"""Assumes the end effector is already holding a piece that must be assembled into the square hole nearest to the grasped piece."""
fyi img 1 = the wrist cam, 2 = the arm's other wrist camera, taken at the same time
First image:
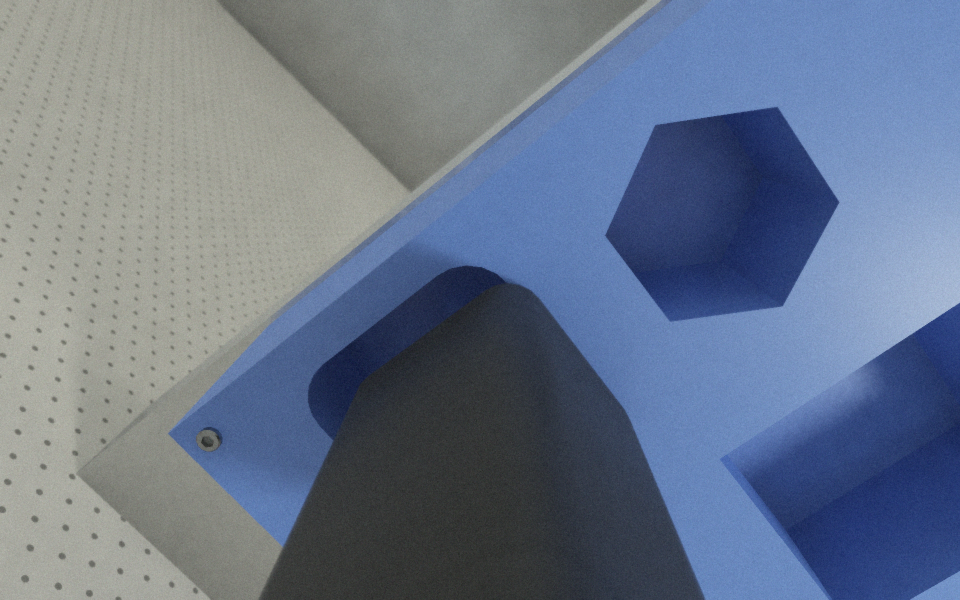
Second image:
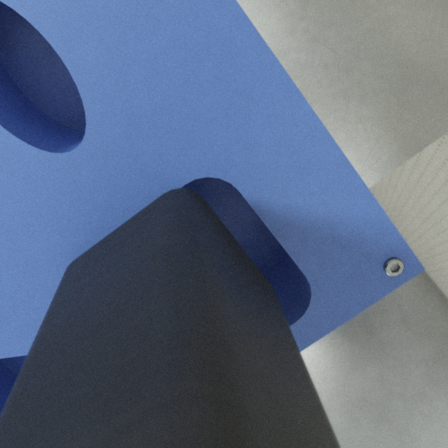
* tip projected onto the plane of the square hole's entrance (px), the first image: (493, 412)
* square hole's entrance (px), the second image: (197, 288)
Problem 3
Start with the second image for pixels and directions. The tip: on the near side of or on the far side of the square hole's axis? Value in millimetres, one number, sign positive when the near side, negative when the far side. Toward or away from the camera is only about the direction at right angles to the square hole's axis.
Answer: 1
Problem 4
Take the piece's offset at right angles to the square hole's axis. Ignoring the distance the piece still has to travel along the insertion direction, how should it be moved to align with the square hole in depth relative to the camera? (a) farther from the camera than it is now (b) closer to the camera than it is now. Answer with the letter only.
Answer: a
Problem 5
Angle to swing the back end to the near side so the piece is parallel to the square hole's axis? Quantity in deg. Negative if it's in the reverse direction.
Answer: 1
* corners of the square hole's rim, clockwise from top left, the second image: (67, 275), (215, 161), (325, 302), (182, 398)
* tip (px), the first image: (493, 416)
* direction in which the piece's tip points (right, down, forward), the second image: [-0.02, -0.32, 0.95]
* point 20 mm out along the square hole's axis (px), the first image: (451, 468)
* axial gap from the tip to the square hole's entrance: 2 mm
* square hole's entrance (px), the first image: (457, 410)
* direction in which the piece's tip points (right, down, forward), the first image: [0.02, -0.28, 0.96]
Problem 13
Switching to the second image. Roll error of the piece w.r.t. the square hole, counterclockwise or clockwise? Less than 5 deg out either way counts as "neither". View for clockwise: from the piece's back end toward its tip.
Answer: neither
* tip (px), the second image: (170, 290)
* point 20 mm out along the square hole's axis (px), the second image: (202, 332)
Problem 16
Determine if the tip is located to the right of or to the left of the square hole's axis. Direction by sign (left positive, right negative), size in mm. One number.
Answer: 6
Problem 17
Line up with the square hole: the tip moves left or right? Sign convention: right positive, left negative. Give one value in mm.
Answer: 6
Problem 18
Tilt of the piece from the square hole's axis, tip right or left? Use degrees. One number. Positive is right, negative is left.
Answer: 0
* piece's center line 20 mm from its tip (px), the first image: (493, 475)
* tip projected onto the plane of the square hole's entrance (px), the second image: (170, 287)
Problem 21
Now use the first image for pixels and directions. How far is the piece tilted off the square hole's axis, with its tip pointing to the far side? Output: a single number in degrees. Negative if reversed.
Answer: 1
